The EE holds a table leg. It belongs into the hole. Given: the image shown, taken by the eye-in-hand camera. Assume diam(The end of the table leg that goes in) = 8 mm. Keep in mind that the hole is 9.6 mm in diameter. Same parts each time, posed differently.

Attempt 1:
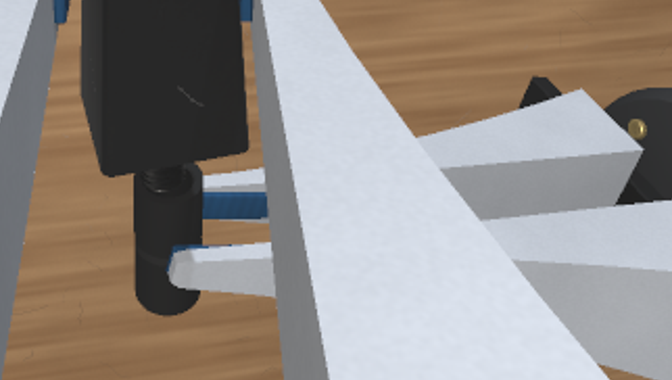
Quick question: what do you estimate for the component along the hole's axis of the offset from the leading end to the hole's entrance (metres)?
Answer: 0.014 m

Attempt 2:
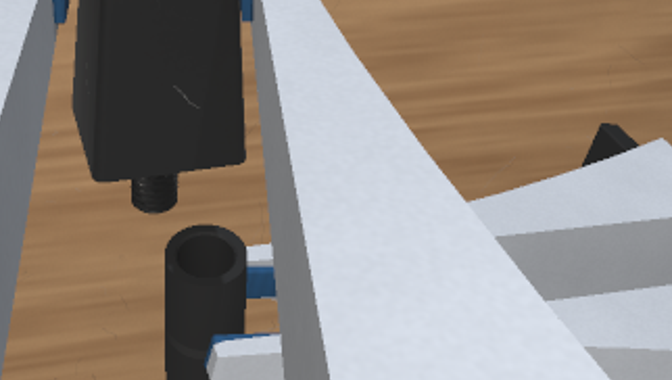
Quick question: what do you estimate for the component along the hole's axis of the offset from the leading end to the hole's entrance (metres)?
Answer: 0.007 m

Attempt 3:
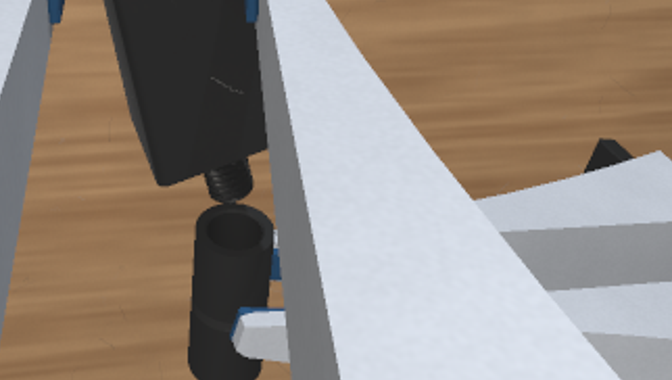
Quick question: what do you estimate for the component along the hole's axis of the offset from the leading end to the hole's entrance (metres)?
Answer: 0.009 m

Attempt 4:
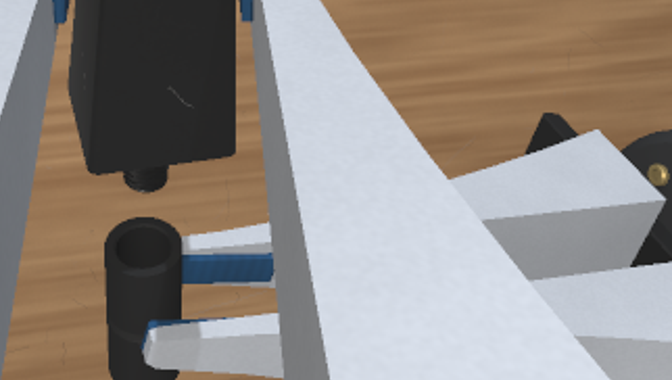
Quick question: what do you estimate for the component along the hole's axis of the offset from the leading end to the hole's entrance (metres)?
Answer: 0.011 m

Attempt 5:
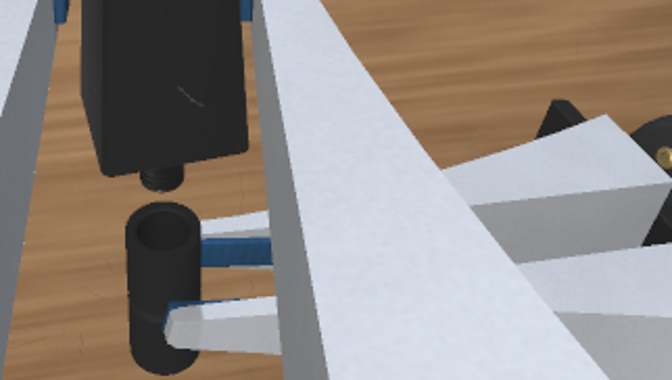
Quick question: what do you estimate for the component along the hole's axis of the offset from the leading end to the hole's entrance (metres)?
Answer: 0.012 m

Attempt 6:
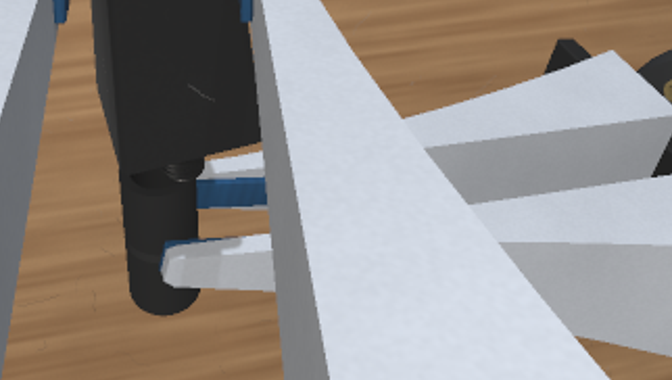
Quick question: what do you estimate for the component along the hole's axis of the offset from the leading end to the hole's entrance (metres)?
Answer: 0.000 m

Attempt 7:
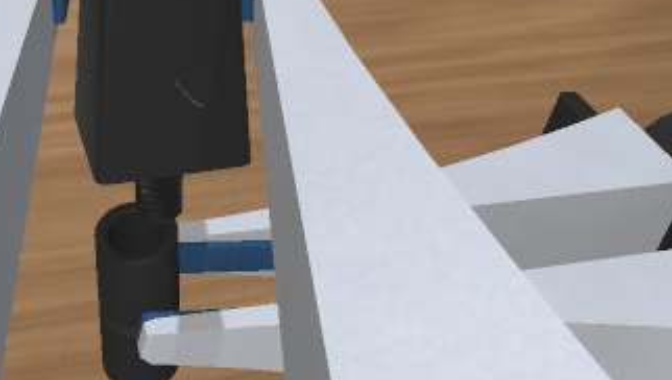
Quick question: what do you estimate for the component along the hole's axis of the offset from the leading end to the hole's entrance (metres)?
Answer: 0.003 m

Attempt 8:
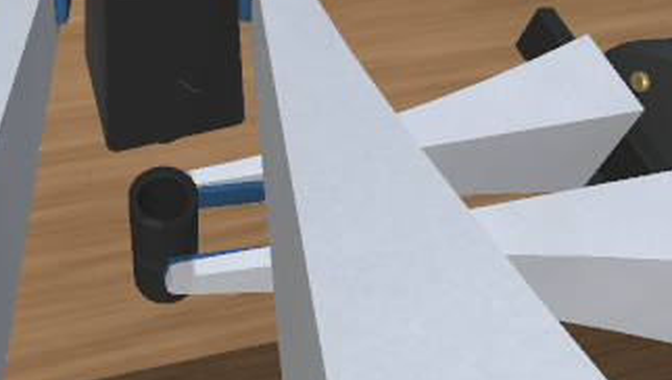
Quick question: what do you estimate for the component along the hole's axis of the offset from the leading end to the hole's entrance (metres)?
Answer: 0.016 m
